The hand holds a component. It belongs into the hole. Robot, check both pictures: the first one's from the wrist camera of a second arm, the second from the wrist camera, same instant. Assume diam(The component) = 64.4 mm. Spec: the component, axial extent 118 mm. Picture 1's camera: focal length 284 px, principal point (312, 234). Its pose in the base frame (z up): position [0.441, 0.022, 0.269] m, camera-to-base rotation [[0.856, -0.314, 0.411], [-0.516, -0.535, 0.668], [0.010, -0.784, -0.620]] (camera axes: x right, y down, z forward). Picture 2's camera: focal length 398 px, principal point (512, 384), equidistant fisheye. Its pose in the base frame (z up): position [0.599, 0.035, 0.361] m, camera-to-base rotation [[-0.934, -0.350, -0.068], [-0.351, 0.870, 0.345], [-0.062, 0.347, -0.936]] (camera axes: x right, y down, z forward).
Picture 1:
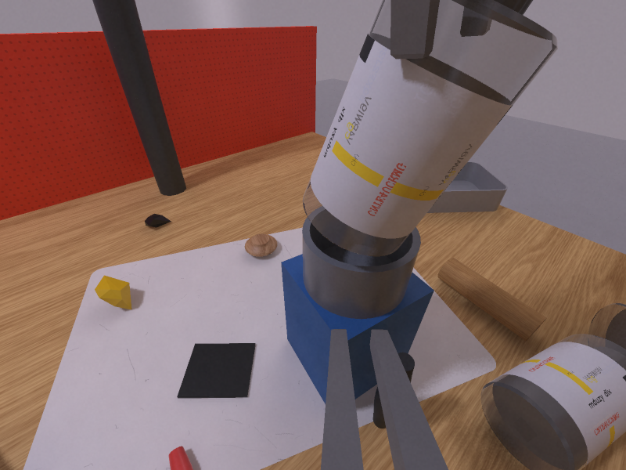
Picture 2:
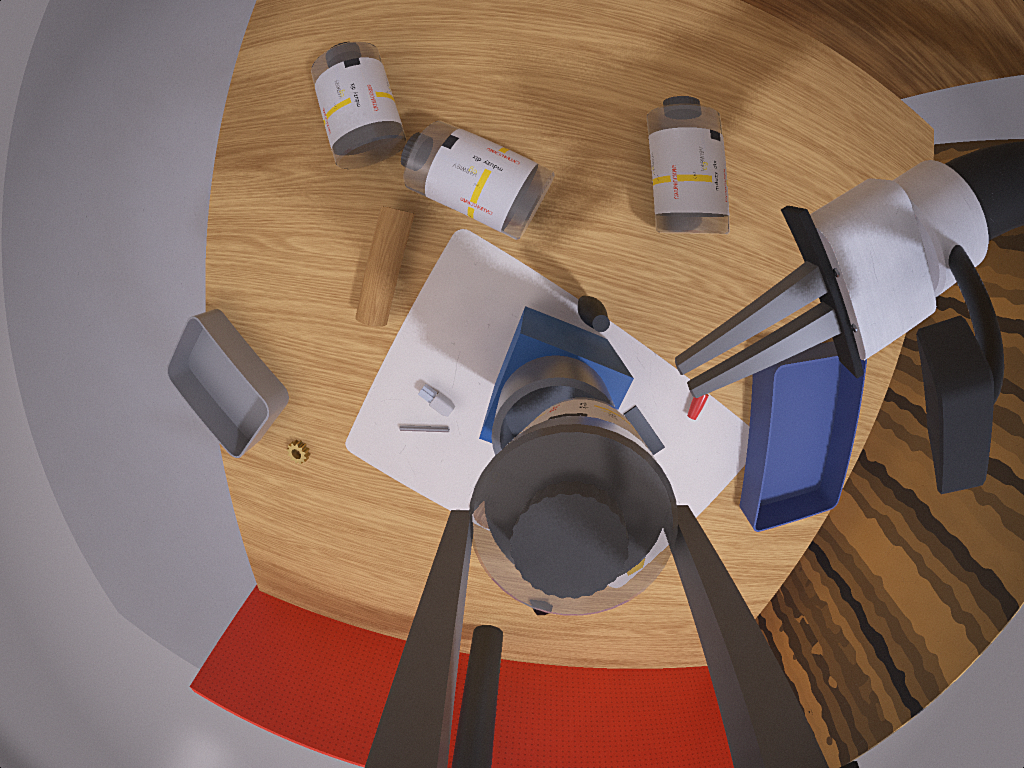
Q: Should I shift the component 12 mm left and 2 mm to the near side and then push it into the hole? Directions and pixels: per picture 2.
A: Not yet. Tilt the component's rear end 5° right and 19° to the far side, pivoting on its leading end. Then make that move, and slide it straight in.
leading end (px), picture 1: (352, 217)
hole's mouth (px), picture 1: (360, 230)
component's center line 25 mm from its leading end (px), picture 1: (371, 183)
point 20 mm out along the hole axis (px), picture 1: (364, 204)
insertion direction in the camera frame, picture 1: [-0.01, 0.78, 0.62]
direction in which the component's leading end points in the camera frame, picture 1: [-0.33, 0.69, 0.64]
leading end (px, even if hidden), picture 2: (581, 455)
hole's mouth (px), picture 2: (557, 439)
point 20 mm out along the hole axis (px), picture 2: (558, 457)
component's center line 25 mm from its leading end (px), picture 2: (580, 466)
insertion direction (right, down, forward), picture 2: [0.06, -0.35, 0.94]
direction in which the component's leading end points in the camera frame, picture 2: [0.20, -0.04, 0.98]
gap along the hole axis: 17 mm
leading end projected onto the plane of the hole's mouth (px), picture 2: (578, 440)
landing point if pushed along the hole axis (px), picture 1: (349, 239)
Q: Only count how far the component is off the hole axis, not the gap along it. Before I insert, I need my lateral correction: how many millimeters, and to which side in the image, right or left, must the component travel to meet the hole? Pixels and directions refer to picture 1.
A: 6 mm, right
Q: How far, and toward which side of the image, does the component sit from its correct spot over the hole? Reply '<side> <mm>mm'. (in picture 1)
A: left 6mm
